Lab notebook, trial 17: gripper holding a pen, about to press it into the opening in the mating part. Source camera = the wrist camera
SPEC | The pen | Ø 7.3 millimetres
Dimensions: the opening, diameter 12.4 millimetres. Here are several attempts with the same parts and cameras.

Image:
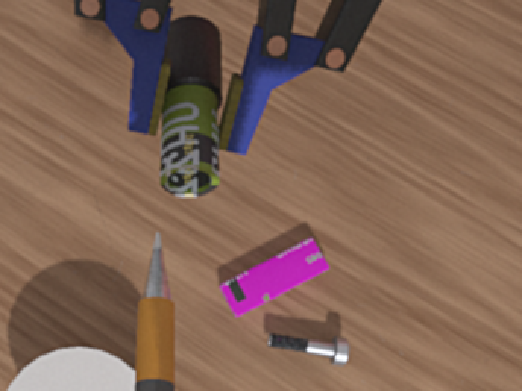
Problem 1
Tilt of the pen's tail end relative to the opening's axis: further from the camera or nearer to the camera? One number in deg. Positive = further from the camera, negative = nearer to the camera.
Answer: -5
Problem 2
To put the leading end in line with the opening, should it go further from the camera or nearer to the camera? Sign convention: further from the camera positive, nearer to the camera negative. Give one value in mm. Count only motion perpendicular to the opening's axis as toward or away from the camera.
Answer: +23.9
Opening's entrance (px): (189, 181)
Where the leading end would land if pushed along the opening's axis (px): (161, 126)

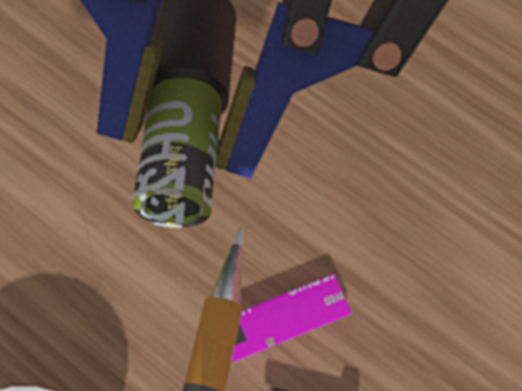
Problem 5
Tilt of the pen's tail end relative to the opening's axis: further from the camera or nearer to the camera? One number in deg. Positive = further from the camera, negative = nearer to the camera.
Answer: -1
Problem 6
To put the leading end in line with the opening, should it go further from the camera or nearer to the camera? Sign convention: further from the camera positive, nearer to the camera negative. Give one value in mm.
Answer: -0.9
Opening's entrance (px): (171, 209)
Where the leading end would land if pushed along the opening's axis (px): (242, 217)
